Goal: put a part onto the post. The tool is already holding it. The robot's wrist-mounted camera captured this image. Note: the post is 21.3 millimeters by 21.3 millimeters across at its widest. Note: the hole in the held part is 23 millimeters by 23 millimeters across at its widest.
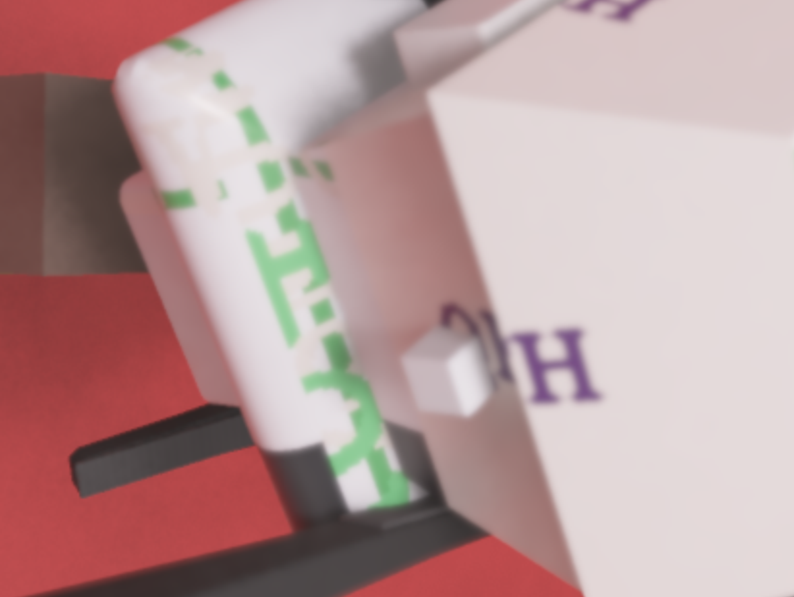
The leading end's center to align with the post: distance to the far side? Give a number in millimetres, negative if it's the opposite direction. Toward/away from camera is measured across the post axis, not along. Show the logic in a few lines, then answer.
Leading end at (247, 242), post at (128, 177)
Gap along the axis ≈ 15.7 mm
Pushed straight on, it lands at (151, 239)
Its miss has a component of 24.1 px to the far side
Scale that way ≈ 7.31 px/mm
Offset = 24.1 / 7.31 = 3.3 mm
=> -3.3
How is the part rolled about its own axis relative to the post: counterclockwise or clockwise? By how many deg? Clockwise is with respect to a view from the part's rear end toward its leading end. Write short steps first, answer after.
Across its leading end, its midline runs from (204, 132) to (286, 345)
Matched to the post, that would run from (248, 122) to (246, 362)
So it's rolled about 27° counterclockwise
=> 27° counterclockwise
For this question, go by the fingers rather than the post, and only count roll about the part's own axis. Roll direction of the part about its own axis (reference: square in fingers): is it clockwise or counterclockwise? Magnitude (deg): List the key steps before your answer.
Across its leading end, its midline runs from (204, 132) to (286, 345)
Square in the fingers, that would run from (248, 122) to (246, 362)
So it's rolled about 27° counterclockwise
=> 27° counterclockwise
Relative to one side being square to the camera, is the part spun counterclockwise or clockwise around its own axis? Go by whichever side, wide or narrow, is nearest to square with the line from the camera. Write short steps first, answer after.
Across its leading end, its midline runs from (204, 132) to (286, 345)
Square to the camera, that would run from (250, 122) to (243, 362)
So it's rolled about 29° counterclockwise
=> Counterclockwise
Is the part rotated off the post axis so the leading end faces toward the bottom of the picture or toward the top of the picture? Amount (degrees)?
0°
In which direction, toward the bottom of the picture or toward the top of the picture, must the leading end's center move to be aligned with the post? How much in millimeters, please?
6.8 mm up
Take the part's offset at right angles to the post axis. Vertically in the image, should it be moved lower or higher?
Higher
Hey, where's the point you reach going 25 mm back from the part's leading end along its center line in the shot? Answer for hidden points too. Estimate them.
(426, 247)
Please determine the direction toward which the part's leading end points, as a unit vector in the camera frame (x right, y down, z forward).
[-0.81, -0.02, 0.58]
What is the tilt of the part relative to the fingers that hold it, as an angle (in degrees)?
86
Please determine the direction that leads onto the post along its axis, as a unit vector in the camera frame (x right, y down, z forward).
[-0.81, -0.03, 0.58]
